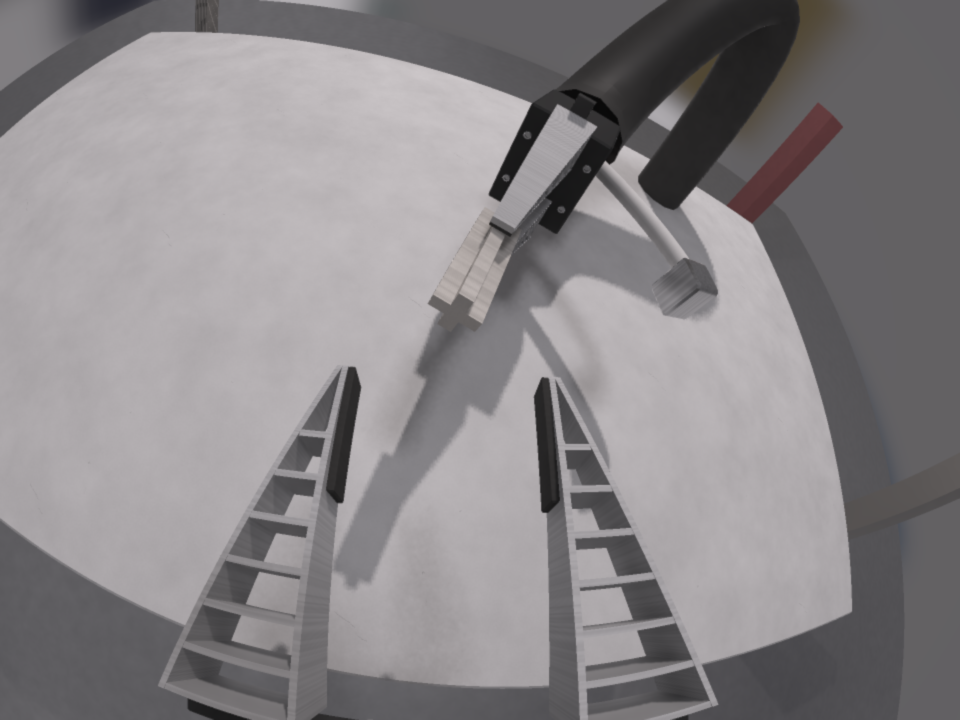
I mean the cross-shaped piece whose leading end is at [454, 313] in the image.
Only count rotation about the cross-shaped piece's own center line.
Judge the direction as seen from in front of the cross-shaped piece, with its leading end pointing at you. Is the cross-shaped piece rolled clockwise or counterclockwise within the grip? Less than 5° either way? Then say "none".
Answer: clockwise
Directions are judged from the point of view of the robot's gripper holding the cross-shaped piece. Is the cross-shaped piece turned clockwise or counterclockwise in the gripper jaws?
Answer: counterclockwise
